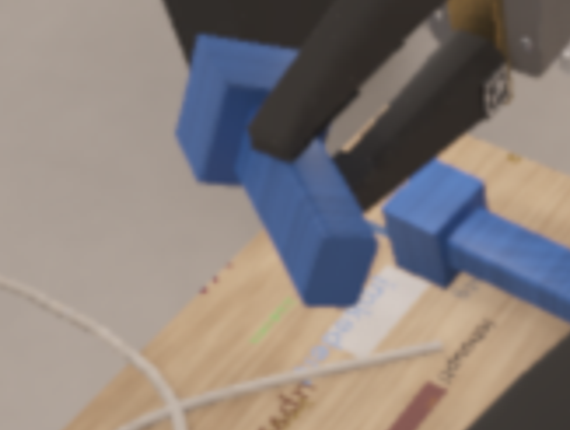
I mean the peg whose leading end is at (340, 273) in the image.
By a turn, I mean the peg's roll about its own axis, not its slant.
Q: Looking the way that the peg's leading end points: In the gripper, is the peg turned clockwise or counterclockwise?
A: Counterclockwise
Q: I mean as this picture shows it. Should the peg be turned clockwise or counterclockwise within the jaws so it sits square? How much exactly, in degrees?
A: Counterclockwise, 29°
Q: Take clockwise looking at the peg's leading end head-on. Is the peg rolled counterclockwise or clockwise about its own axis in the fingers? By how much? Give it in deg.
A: Clockwise, 29°
